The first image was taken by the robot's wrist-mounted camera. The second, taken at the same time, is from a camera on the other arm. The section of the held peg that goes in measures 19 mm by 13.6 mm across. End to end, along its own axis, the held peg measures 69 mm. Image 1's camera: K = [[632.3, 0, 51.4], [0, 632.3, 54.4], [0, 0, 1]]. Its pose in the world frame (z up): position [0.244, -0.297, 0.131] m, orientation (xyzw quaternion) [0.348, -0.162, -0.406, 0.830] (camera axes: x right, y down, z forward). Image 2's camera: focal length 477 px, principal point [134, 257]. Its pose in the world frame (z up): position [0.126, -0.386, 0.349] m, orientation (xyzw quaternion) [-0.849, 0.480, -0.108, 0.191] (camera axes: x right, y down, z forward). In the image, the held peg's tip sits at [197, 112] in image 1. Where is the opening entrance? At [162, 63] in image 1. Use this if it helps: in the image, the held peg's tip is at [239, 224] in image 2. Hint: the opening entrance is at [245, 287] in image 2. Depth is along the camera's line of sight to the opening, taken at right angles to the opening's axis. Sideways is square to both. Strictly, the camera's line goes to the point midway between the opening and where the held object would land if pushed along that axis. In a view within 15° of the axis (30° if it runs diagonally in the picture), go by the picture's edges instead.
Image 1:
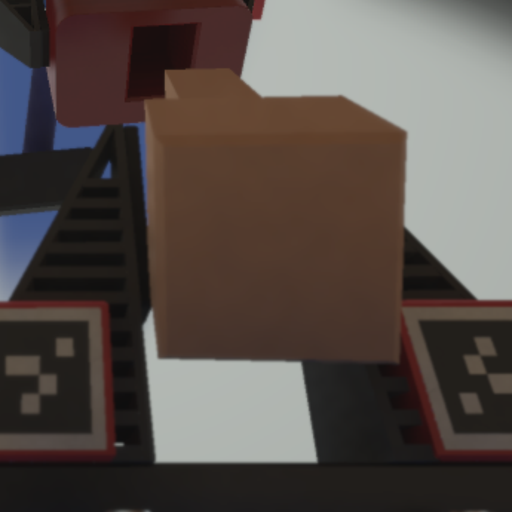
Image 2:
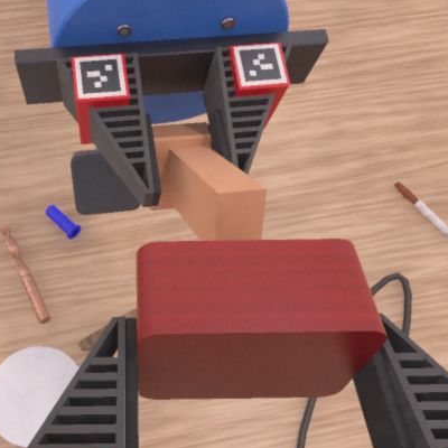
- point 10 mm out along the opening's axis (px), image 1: [173, 87]
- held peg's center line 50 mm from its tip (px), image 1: [244, 193]
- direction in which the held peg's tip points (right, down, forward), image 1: [0.10, -0.14, 0.99]
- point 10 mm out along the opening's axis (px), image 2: [239, 254]
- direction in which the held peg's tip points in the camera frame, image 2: [0.20, 0.44, -0.87]
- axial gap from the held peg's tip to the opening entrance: 21.3 mm
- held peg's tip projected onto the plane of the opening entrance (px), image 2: [252, 290]
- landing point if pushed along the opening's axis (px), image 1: [170, 58]
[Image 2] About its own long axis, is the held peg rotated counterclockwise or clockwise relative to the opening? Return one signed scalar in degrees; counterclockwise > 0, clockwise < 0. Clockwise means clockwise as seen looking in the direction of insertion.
2
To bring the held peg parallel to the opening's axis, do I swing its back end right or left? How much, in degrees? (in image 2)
right, 18 degrees
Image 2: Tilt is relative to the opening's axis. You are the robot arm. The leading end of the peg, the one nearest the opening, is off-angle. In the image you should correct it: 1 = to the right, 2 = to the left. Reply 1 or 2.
2
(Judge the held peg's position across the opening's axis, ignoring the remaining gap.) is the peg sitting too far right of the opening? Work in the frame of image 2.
yes
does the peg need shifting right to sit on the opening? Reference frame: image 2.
no
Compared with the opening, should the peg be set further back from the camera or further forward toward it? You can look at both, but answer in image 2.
Further forward
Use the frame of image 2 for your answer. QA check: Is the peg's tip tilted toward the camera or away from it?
The tip is tilted 22° toward the camera.
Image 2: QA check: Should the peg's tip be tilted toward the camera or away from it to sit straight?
The tip should be tilted 22° away from the camera.
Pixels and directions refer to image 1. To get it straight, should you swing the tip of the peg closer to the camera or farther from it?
closer
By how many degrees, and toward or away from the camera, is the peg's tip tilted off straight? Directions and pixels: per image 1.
28 degrees, away from the camera.
